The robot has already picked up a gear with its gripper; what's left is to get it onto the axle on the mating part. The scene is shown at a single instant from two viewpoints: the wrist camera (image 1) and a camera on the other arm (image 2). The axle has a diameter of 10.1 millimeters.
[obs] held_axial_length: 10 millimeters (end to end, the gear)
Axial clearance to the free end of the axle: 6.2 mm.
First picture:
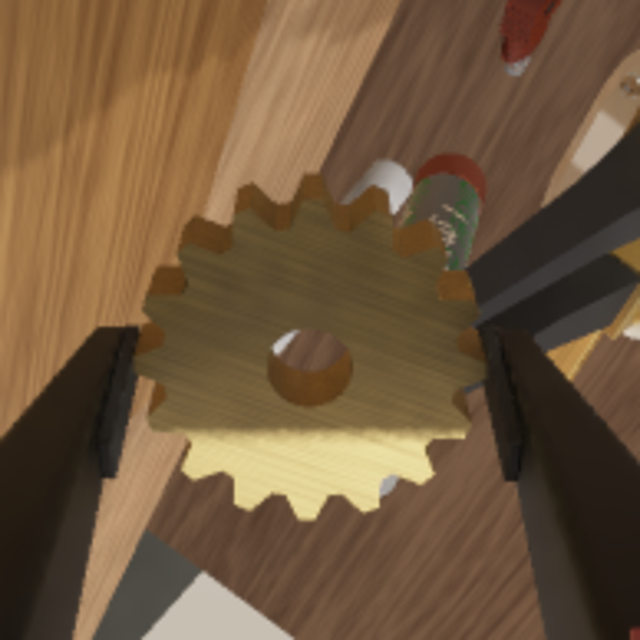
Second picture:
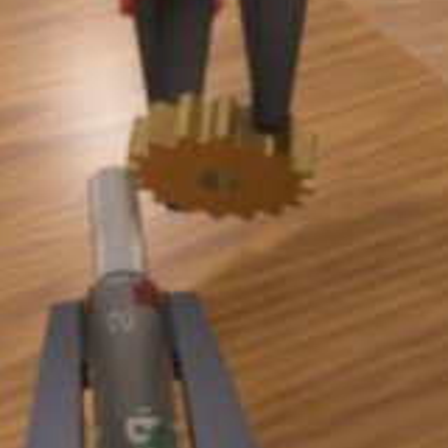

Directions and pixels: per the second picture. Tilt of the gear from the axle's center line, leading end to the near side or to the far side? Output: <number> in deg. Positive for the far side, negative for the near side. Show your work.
Leading end at x=218, y=182
10 mm back along its center line: x=222, y=143
If it were straight, that would be at x=211, y=146
The difference has a component of 3.1 px to the near side
At about 2.52 px/mm, that's 3.1 / 2.52 = 1.2 mm
Its tail end leans asin(1.2 / 10) = 7° that way, so its leading end points to the far side
Answer: 7
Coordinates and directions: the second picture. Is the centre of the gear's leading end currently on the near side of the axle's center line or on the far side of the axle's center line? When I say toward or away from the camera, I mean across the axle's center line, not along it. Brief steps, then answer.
The second picture: leading end at x=218, y=182, axle at x=111, y=175
The first picture: leading end at x=309, y=334, axle at x=360, y=477
Let g be the gap along the axis, d the offset away from the second picture's camera, and s the offset to the right in the second picture
s ≈ 22.4 mm
In the second picture it looks -3.7 mm out along the axis: 0.82 g - 0.56 d + 0.05 s = -3.7
In the first picture it looks -11.6 mm across the axis (right is positive): -0.97 d + 0.24 s = -11.6
Solving: g = 6.1 mm, d = 17.5 mm
Answer: Far side
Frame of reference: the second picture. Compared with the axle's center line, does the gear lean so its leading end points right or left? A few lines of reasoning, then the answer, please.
Leading end at x=218, y=182
10 mm back along its center line: x=222, y=143
If it were straight, that would be at x=211, y=146
The difference has a component of 11.0 px right
At about 4.35 px/mm, that's 11.0 / 4.35 = 2.5 mm
Its tail end leans asin(2.5 / 10) = 14° that way, so its leading end points left
Answer: Left
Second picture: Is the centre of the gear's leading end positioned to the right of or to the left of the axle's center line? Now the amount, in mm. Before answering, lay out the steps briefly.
Leading end at x=218, y=182, axle at x=111, y=175
Gap along the axis ≈ 6.2 mm
Pushed straight on, it lands at x=222, y=205
Its miss has a component of 105.6 px right
Scale that way ≈ 4.72 px/mm
Offset = 105.6 / 4.72 = 22.4 mm
Answer: 22.4 mm right
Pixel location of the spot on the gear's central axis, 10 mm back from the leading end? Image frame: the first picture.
x=309, y=367
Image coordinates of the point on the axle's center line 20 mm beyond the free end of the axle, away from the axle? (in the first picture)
x=331, y=574
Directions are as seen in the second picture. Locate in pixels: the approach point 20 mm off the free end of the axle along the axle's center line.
x=104, y=101
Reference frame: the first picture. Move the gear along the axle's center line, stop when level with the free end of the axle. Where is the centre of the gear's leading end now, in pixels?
x=320, y=309
